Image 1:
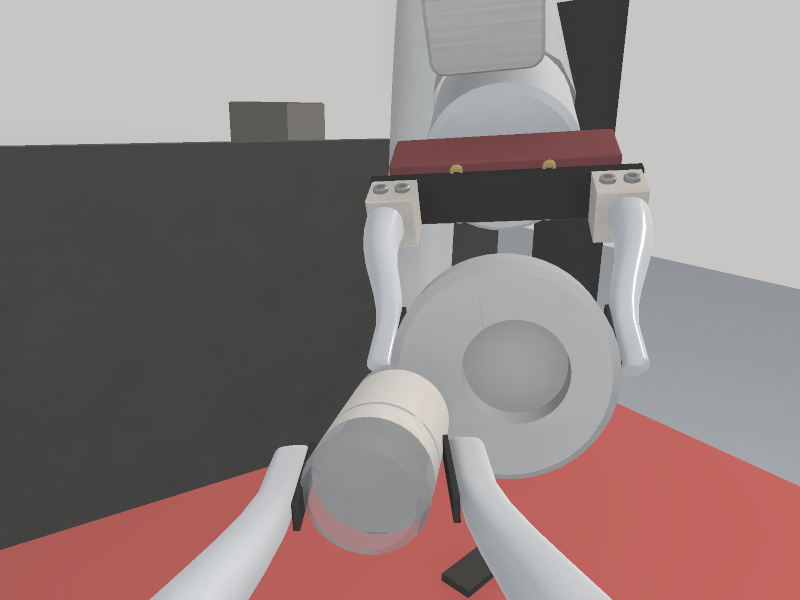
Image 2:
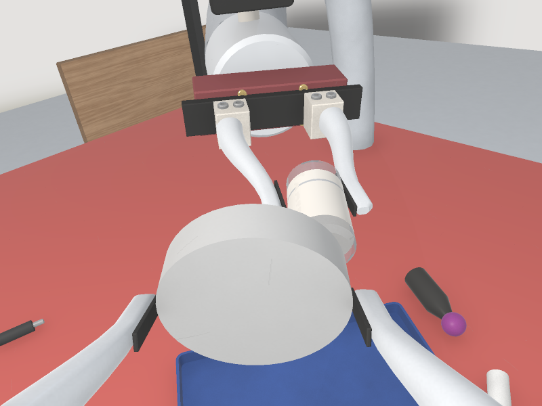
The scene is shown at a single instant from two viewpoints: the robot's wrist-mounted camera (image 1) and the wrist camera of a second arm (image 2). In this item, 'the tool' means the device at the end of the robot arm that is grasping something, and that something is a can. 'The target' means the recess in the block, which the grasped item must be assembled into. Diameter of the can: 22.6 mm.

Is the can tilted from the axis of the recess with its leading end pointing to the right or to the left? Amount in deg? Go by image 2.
0 degrees
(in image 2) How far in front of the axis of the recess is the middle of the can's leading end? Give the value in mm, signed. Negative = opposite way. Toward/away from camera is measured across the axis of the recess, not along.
-6.2
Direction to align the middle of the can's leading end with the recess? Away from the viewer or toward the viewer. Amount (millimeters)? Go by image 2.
Toward, 6.2 mm
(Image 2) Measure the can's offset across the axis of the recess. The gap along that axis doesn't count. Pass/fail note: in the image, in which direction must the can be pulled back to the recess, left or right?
Left
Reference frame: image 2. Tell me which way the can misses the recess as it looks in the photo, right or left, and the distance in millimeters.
Right, 25.7 millimeters
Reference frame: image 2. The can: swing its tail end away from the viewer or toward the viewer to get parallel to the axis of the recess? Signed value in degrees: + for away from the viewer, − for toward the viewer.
0
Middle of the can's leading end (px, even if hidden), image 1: [402, 408]
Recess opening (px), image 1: [515, 372]
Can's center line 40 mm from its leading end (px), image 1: [365, 491]
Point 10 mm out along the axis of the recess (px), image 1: [515, 386]
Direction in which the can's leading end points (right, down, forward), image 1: [0.16, -0.19, 0.97]
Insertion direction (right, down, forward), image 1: [0.16, -0.19, 0.97]
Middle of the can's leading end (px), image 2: [324, 252]
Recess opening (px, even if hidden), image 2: [245, 267]
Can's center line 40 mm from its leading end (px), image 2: [313, 184]
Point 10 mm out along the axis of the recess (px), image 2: [247, 245]
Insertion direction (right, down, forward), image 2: [0.01, 0.61, -0.79]
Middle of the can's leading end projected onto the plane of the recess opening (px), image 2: [327, 276]
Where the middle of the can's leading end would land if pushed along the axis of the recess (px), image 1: [409, 392]
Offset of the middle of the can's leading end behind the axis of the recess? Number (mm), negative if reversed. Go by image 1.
10.9
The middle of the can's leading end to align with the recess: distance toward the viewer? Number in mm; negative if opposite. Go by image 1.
10.9
